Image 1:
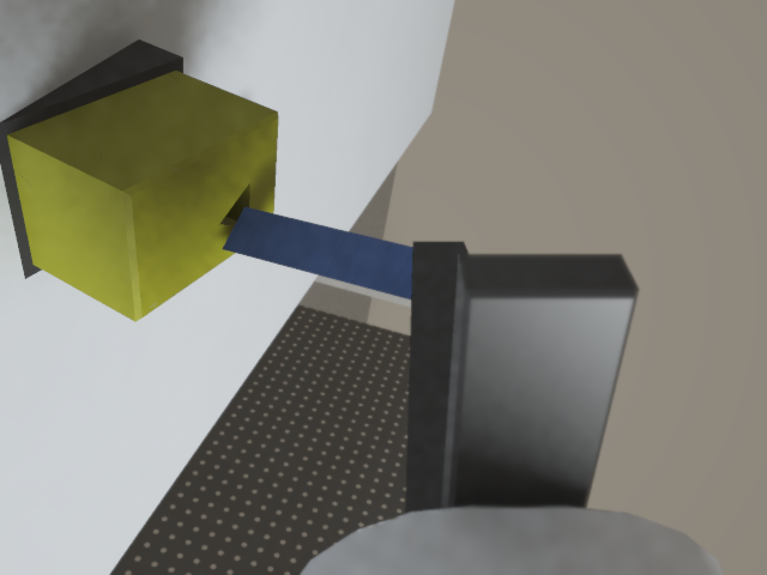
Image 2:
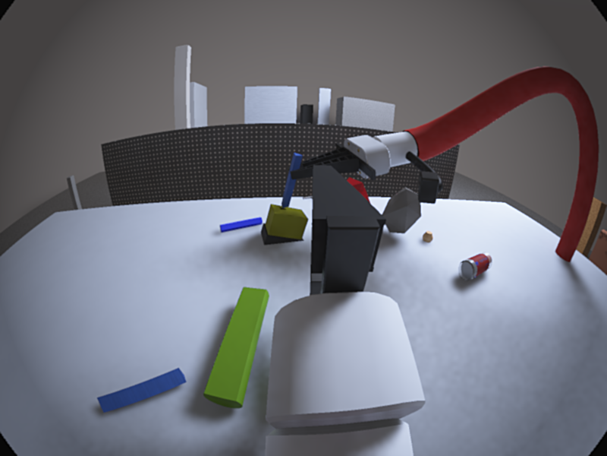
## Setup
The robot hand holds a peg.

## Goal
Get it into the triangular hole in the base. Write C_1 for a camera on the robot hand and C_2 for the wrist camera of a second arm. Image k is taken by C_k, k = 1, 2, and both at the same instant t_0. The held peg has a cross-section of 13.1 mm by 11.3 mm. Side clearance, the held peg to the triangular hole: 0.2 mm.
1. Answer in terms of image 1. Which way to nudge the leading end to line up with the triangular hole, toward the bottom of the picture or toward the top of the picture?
Up

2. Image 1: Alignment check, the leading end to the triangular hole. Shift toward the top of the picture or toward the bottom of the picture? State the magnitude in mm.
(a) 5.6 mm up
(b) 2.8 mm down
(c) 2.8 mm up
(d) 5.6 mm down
a

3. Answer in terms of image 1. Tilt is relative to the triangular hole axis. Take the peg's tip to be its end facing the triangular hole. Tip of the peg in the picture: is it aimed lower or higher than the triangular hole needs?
lower

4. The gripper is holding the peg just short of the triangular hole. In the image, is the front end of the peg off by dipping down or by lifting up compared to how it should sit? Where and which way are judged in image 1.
down

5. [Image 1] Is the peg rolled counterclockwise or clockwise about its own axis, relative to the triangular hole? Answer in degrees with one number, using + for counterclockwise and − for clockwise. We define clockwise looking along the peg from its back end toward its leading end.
0

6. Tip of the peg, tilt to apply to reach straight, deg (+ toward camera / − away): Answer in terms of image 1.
2°

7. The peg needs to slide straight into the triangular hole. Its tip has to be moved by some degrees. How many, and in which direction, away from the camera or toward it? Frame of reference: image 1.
2 degrees, toward the camera.
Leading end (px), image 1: [239, 235]
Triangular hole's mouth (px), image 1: [239, 211]
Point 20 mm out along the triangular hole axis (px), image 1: [303, 241]
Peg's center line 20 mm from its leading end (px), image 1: [306, 252]
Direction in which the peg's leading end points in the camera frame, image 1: [-0.90, -0.24, 0.35]
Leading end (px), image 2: [284, 206]
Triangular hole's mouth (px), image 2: [282, 208]
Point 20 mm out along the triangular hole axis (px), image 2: [285, 196]
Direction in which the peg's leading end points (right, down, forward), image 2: [-0.25, 0.81, 0.52]
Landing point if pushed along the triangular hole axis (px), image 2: [283, 207]
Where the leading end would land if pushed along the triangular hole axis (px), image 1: [231, 231]

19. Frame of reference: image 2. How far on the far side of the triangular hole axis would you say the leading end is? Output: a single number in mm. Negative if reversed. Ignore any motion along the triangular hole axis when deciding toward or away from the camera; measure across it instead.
5.4

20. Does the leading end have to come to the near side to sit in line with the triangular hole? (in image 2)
Yes
